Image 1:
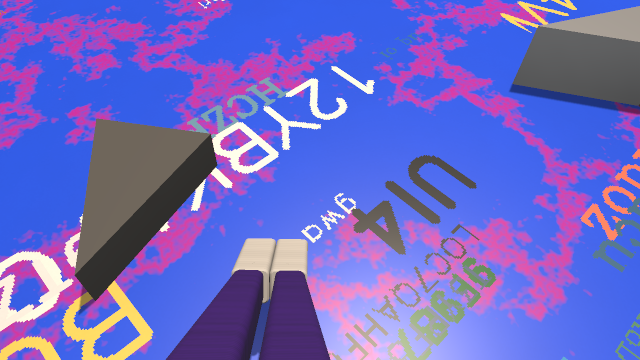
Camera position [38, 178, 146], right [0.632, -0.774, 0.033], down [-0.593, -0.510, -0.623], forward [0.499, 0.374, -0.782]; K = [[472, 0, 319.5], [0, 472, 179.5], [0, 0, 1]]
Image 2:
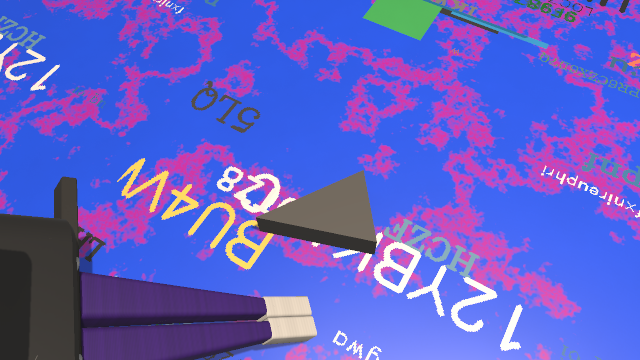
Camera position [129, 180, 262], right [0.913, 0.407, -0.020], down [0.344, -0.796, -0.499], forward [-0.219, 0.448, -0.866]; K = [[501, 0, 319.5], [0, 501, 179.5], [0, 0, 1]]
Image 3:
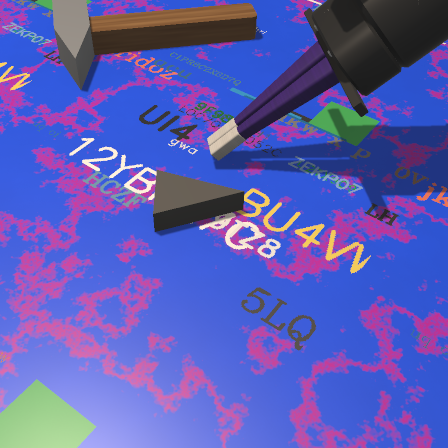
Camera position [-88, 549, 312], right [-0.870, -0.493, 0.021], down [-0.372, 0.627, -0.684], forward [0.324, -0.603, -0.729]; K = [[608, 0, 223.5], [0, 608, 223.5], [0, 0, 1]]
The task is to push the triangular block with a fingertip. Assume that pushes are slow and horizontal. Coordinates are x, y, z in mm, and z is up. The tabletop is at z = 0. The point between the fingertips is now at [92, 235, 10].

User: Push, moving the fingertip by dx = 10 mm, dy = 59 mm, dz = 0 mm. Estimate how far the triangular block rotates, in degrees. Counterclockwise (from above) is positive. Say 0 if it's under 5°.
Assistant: 31
